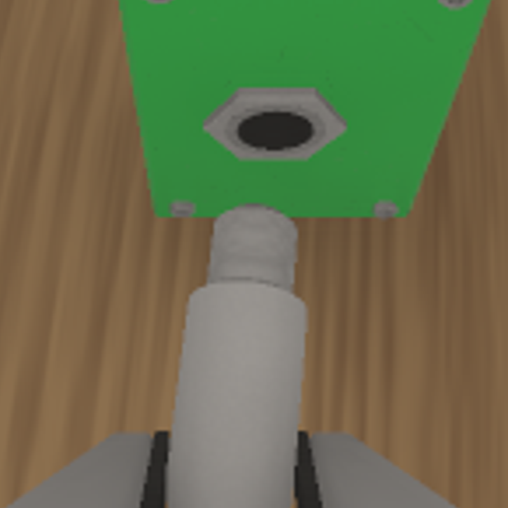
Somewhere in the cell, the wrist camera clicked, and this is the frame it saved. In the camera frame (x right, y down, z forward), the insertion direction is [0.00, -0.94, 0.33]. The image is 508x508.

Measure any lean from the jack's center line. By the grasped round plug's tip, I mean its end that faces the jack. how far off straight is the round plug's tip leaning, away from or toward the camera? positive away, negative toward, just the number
+5.8°
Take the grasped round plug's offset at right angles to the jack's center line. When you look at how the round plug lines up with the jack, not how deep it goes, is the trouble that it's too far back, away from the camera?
No
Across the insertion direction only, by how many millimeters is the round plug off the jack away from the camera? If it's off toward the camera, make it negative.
-4.3 mm
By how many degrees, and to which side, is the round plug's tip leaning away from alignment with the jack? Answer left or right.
5.5 degrees, right
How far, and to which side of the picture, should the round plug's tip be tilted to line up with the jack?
5.5° to the left
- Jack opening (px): (275, 131)
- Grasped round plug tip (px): (256, 218)
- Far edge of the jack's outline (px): (275, 150)
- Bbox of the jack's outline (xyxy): [236, 111, 314, 150]
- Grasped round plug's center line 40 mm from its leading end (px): (227, 498)
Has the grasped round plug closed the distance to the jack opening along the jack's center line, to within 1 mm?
No
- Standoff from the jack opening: 16.7 mm
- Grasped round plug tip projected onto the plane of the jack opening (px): (255, 117)
